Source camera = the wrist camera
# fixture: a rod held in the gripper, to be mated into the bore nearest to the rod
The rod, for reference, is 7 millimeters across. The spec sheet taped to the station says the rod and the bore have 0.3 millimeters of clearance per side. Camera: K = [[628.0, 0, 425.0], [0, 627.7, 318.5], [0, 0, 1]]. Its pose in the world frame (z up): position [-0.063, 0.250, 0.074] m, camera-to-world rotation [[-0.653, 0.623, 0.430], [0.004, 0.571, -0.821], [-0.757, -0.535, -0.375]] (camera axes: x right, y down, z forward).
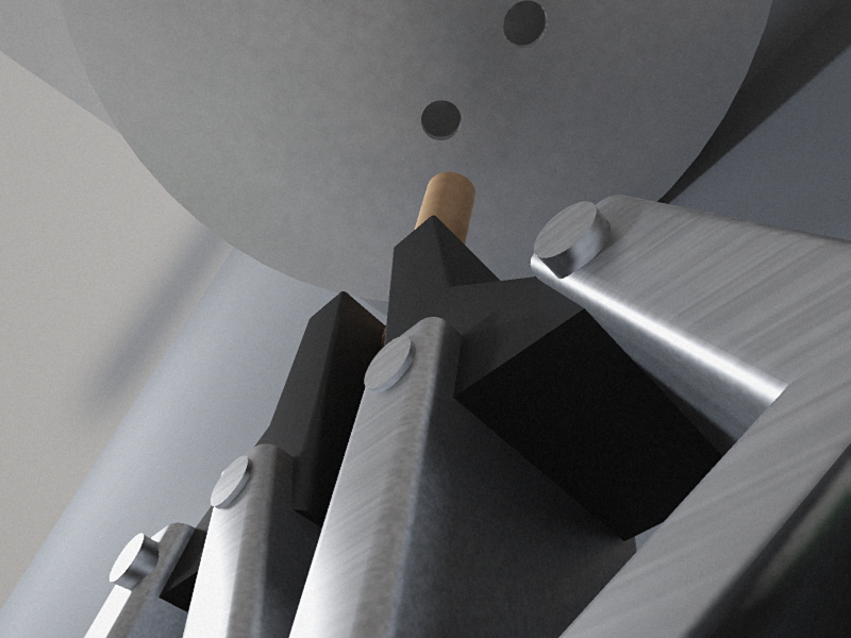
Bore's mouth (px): x=441, y=120
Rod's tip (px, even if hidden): x=451, y=190
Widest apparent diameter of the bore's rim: 41 px
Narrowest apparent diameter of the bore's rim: 40 px
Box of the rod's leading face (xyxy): [431, 172, 472, 207]
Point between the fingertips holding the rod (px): x=428, y=324
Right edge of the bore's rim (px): x=461, y=118
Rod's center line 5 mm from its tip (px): x=446, y=212
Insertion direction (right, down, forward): [0.00, -0.57, 0.82]
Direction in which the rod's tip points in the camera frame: [0.18, -0.74, 0.65]
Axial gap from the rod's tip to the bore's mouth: 35 mm
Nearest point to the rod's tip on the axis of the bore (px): x=447, y=196
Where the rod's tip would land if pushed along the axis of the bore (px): x=444, y=116
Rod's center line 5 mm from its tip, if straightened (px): x=453, y=205
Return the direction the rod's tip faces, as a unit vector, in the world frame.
[-0.30, -0.95, 0.01]
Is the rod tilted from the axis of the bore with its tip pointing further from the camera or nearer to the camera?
Nearer
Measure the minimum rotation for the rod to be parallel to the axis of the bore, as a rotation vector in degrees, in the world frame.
[1, 0, 18]
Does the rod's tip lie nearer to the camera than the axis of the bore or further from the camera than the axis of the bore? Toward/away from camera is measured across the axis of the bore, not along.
Nearer
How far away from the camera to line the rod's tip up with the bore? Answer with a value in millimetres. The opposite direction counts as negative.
+1
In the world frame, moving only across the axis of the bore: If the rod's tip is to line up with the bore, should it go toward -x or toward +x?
+x
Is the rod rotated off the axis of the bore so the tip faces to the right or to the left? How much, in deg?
12.2 degrees right
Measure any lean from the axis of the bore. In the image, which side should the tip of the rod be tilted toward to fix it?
Left
